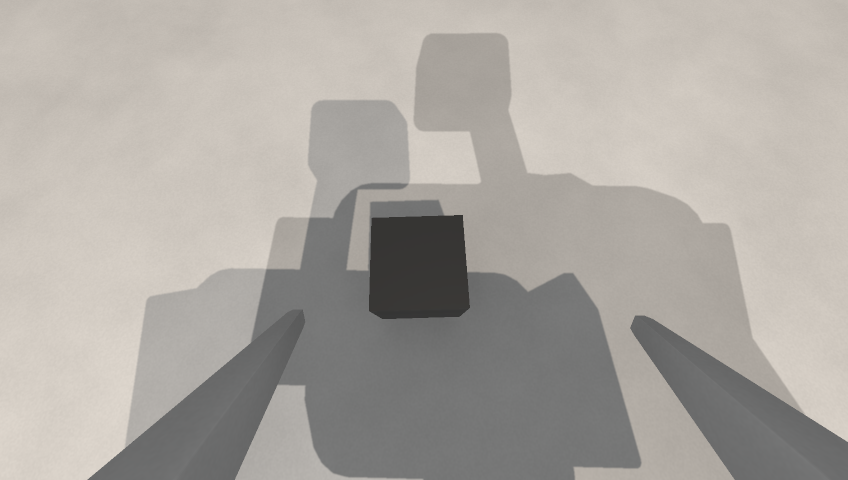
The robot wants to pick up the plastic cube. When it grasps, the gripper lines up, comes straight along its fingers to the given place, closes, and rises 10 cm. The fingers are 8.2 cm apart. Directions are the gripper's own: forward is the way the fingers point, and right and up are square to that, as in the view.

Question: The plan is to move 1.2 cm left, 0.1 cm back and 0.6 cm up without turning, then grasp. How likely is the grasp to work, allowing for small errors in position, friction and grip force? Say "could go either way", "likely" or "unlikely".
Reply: could go either way
